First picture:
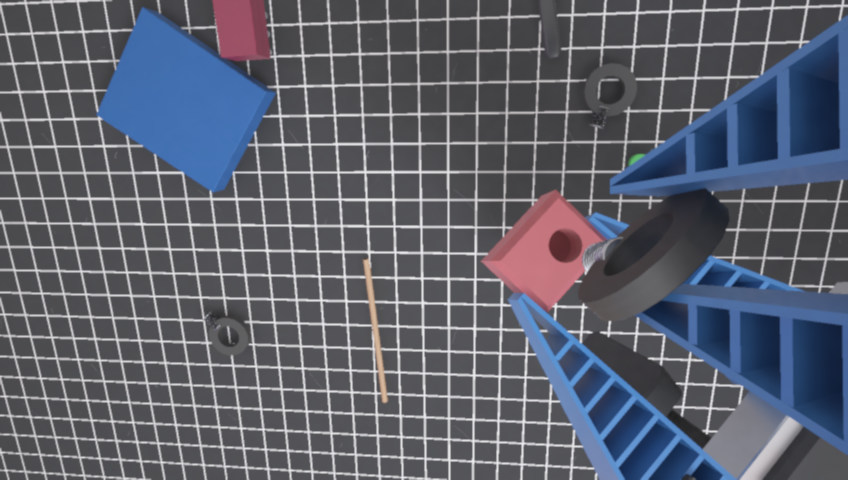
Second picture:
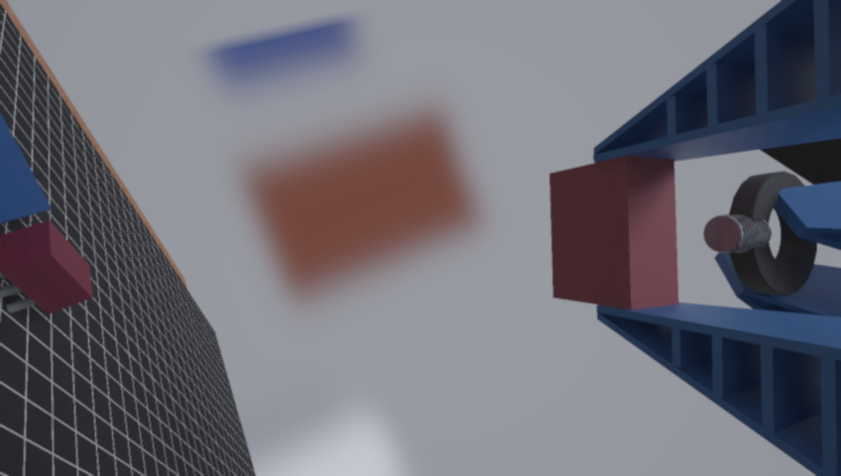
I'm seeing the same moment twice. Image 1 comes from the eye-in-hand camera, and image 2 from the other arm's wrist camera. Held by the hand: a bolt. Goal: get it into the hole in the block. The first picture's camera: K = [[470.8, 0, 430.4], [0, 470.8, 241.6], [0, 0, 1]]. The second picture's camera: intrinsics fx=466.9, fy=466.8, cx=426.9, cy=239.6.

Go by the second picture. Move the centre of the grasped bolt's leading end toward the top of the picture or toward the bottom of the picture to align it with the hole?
down
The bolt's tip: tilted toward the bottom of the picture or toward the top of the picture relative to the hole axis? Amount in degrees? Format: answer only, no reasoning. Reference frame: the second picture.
1 degree up
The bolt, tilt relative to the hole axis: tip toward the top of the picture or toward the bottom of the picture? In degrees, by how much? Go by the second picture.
1 degree up
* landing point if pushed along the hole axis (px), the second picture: (655, 235)
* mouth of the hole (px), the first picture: (565, 245)
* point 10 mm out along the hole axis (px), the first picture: (578, 244)
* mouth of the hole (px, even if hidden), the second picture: (643, 250)
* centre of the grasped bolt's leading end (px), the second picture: (721, 233)
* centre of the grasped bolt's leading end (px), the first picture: (599, 260)
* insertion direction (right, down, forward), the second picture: [-0.92, 0.02, -0.40]
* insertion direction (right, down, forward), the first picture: [-0.09, 0.04, 0.99]
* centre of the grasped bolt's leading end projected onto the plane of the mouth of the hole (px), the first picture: (566, 260)
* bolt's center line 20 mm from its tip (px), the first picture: (636, 255)
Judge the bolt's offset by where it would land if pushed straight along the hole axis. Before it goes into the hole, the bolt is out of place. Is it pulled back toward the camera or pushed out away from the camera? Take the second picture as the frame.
Pulled back
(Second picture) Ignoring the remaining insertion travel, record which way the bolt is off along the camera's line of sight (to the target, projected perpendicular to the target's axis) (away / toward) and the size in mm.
Toward, 3.5 mm
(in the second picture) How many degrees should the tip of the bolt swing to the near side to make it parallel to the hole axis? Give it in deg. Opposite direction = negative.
-4
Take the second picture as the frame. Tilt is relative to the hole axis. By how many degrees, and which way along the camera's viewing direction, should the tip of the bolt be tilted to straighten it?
4° away from the camera
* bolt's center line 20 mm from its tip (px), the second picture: (765, 233)
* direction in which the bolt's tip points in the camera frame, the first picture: [-0.06, 0.10, 0.99]
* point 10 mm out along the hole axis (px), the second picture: (672, 248)
